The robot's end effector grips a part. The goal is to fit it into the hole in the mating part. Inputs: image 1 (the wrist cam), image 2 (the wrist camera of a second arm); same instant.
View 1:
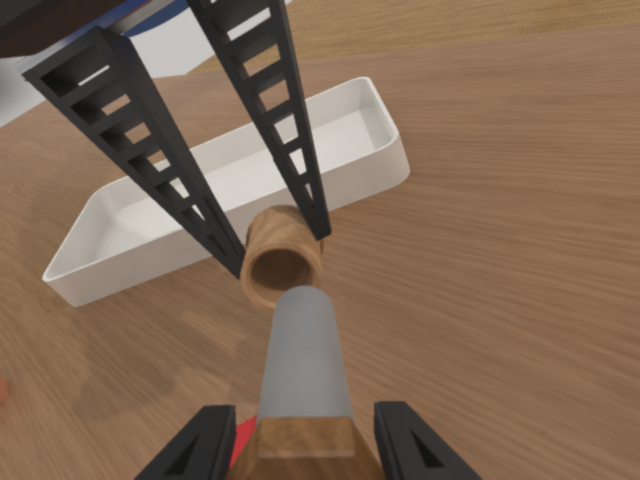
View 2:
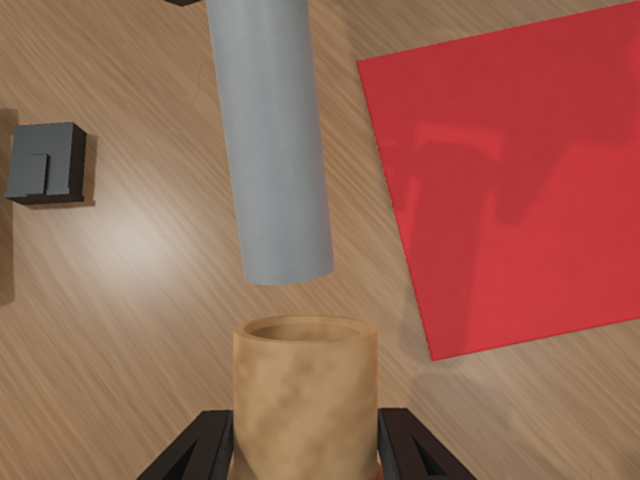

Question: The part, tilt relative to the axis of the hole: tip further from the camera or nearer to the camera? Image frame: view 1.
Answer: Further

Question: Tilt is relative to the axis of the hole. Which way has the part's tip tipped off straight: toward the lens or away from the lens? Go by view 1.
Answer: Away from the lens, by 12°.

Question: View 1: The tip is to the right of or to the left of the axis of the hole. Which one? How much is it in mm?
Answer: Right, 7 mm

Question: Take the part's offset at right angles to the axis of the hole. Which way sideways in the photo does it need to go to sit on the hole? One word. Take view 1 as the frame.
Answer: left

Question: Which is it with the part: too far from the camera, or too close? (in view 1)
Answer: Too far from the camera, 6 mm.

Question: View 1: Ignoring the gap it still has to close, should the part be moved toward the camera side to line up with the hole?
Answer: Yes
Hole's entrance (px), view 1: (281, 279)
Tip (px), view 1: (304, 314)
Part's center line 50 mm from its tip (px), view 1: (305, 426)
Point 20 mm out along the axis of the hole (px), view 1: (277, 319)
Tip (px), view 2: (289, 271)
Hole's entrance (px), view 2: (305, 326)
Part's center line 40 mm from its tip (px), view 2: (262, 46)
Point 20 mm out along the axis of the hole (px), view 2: (305, 208)
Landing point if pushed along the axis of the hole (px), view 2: (290, 317)
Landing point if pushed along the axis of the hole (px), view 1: (304, 297)

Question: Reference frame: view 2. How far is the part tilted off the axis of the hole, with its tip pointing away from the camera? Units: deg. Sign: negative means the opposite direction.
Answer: 11

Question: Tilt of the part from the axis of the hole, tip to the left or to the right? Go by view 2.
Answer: Right

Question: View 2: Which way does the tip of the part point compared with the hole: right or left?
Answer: Right
